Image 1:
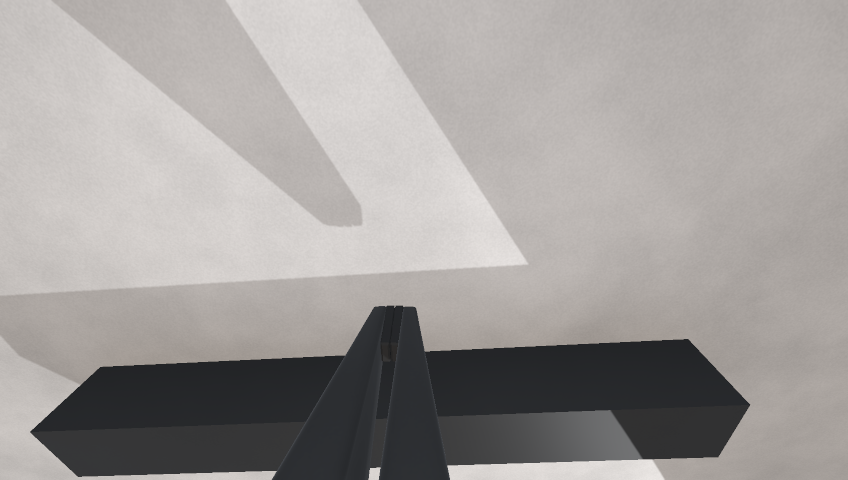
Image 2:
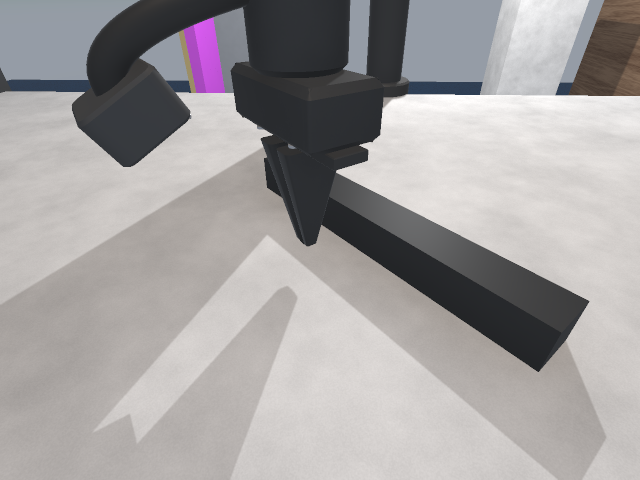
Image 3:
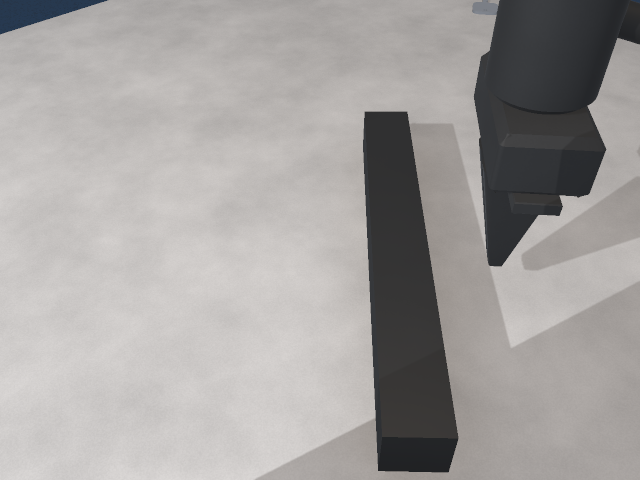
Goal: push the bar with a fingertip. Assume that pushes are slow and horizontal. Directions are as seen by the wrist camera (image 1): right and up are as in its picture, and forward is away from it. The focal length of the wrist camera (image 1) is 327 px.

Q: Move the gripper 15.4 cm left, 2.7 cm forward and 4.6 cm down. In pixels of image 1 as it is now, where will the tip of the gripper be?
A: (15, 412)

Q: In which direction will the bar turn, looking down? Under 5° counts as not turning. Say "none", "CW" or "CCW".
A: none

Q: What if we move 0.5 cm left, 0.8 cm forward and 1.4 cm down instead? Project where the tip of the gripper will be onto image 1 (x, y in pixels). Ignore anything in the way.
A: (384, 349)

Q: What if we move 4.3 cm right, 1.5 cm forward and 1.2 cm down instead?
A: (518, 337)

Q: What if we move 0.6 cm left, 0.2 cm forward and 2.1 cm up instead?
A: (378, 247)

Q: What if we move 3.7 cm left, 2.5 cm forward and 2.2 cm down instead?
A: (306, 354)

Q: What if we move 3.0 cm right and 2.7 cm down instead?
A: (489, 398)

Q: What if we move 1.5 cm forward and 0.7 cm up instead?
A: (399, 285)

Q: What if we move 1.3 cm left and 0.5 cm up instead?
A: (353, 296)
